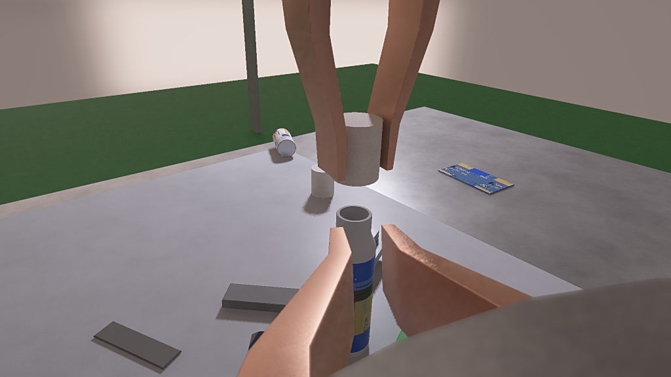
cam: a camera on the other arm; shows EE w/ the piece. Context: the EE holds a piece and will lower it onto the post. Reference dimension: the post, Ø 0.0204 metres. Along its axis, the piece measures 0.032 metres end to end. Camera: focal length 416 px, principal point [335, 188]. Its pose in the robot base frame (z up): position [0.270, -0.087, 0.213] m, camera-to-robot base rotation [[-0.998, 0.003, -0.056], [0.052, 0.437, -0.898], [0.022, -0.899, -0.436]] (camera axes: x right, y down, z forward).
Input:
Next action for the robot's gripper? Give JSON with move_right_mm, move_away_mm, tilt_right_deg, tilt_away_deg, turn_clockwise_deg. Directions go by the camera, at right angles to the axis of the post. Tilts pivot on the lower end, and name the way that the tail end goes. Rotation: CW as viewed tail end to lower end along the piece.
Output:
{"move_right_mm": 0.7, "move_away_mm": 0.5, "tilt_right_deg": 0, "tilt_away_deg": 0, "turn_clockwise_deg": 0}
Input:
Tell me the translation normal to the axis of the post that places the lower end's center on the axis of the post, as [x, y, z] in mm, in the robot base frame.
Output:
[-0.7, -0.5, 0.0]
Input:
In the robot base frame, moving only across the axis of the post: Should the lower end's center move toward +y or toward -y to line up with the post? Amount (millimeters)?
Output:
0 mm
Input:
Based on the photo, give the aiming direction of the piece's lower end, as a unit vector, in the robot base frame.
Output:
[0.00, 0.00, -1.00]
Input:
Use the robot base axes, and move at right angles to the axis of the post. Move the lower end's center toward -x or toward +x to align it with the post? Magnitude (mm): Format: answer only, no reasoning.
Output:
1 mm -x
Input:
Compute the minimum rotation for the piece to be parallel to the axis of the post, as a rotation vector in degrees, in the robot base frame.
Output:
[0, 0, 0]
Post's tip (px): [354, 213]
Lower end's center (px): [354, 176]
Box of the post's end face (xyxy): [337, 205, 371, 222]
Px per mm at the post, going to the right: 1.8
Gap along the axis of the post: 23 mm
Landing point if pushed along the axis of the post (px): [353, 213]
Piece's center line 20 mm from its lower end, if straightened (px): [356, 141]
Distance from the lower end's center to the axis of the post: 1 mm
